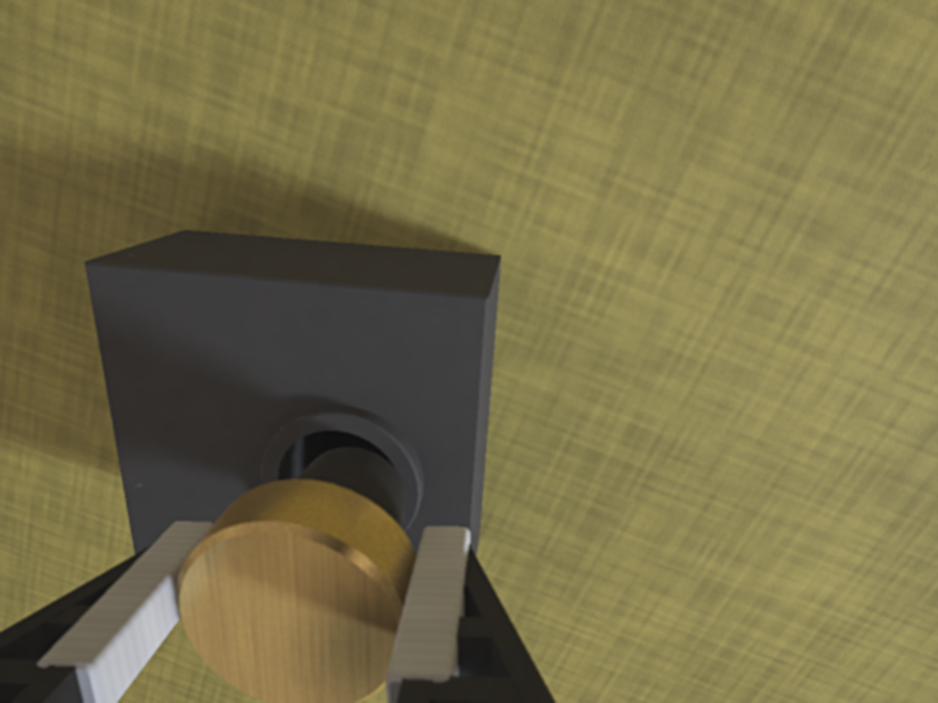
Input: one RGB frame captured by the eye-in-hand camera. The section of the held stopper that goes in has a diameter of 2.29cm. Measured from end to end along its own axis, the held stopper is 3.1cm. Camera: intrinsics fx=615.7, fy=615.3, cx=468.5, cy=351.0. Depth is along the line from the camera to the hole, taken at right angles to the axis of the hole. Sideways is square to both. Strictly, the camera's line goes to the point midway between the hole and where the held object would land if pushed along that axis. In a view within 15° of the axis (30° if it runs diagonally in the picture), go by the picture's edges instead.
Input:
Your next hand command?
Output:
Move the held stopper 3.1 mm left and 2.9 mm farther from the camera. Then slide it straight in.
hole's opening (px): (339, 486)
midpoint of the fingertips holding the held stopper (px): (320, 545)
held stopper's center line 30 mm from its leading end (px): (291, 619)
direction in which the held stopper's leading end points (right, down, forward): [0.11, -0.35, 0.93]
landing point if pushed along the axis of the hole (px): (360, 482)
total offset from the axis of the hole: 4.2 mm
